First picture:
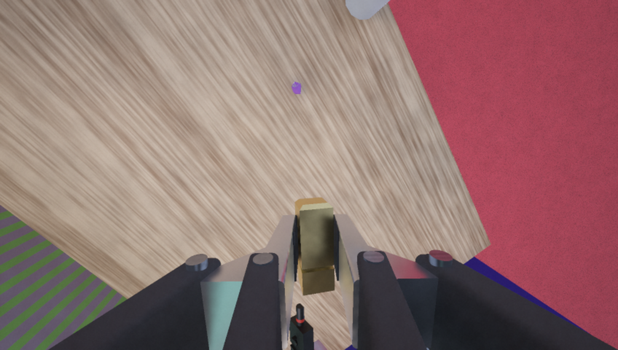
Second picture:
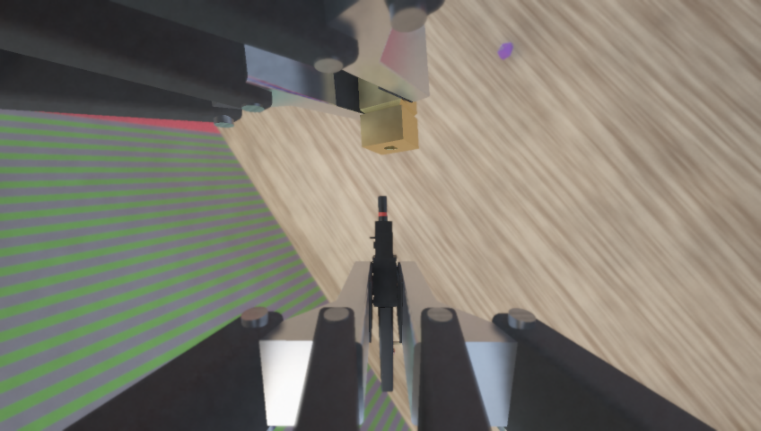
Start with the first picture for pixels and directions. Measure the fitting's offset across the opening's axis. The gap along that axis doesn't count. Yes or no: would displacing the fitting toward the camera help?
Yes
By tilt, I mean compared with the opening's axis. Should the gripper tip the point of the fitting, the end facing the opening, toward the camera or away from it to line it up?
Toward the camera
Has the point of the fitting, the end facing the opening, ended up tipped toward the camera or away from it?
Away from it
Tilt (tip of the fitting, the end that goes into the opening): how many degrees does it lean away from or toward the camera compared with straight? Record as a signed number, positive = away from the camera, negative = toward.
3°
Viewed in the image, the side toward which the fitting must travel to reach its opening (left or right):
Right
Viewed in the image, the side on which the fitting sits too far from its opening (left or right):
Left
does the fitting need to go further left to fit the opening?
no
